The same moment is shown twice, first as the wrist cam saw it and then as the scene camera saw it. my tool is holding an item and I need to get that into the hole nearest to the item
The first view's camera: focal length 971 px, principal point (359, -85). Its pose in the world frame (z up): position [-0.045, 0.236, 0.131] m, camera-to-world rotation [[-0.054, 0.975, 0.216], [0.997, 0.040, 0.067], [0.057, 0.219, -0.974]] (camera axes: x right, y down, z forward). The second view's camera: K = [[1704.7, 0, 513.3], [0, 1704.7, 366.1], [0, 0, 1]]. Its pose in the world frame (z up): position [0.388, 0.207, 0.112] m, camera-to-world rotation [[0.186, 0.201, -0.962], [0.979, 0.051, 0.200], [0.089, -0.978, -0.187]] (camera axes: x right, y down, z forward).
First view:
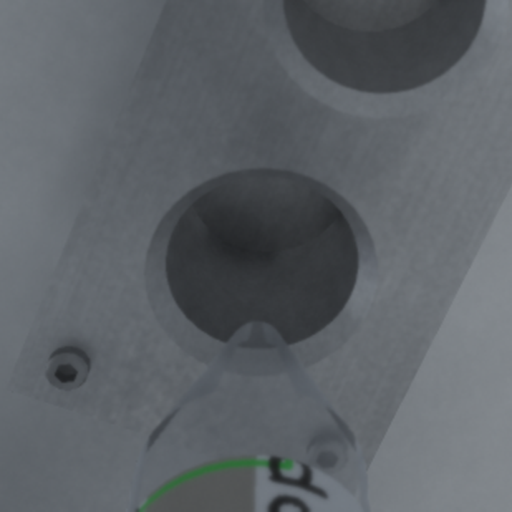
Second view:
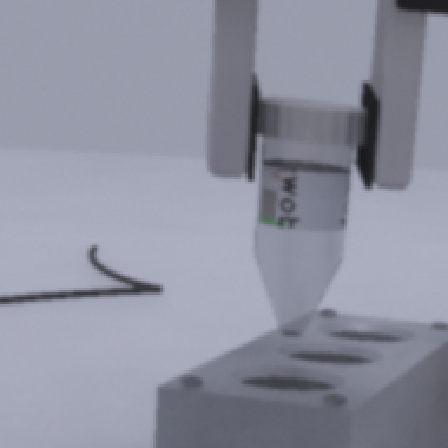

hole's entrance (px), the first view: (261, 274)
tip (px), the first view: (256, 342)
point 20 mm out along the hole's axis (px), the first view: (252, 403)
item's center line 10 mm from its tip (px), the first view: (253, 417)
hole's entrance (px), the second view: (288, 378)
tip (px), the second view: (291, 333)
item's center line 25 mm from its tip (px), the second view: (301, 221)
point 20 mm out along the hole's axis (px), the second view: (294, 288)
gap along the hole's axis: 10 mm
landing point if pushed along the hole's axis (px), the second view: (288, 379)
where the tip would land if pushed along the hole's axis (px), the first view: (260, 283)

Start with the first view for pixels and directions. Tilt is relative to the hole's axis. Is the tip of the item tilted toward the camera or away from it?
toward

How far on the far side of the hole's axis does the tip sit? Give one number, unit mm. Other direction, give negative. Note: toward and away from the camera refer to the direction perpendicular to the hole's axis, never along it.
1

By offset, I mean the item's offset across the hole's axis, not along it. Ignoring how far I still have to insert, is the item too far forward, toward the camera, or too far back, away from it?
It's too far back.

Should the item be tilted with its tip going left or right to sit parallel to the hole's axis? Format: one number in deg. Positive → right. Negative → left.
1

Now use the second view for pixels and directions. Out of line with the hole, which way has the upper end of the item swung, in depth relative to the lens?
Toward the lens

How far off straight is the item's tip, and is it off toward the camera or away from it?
2°, away from the camera
